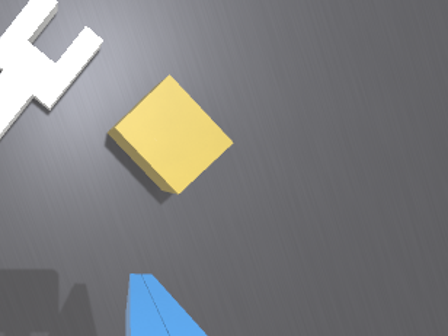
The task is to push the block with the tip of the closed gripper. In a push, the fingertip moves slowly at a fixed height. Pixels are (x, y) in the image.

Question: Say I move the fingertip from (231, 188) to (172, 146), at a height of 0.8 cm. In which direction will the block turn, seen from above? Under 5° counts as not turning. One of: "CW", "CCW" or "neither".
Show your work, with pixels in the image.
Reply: In the image, it goes mostly left.
The center of mass is at (165, 137).
The push's line passes through the center of mass.
Pushing left, through the center of mass, slides it with almost no turn.
Answer: neither
